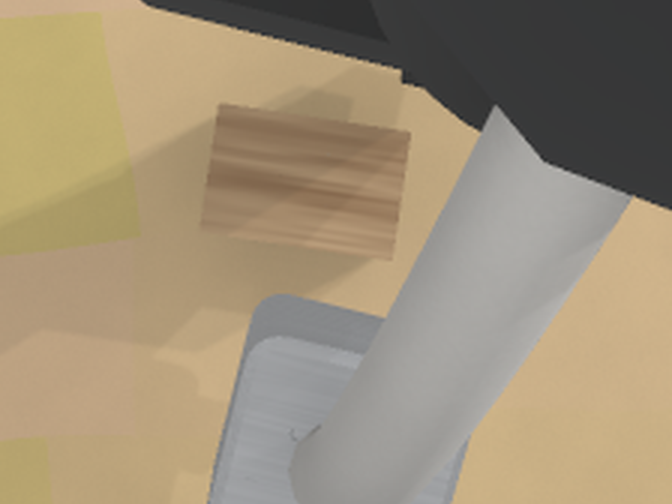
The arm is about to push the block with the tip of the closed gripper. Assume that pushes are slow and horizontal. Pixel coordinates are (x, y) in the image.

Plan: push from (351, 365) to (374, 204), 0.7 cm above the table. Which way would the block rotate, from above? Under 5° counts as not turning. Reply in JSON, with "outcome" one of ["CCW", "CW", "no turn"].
{"outcome": "CCW"}
